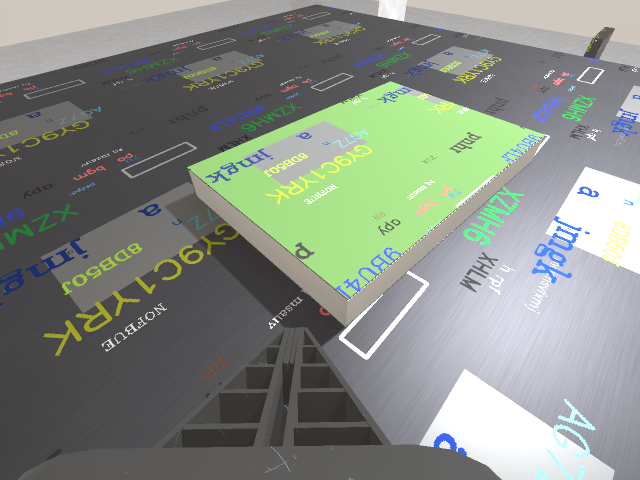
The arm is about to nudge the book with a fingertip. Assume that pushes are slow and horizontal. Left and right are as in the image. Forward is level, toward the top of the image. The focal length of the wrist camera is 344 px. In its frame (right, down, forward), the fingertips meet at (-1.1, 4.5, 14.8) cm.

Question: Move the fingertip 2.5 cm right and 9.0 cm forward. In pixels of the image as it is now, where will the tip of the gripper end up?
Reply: (343, 209)

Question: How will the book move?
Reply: It slides along with almost no turn.
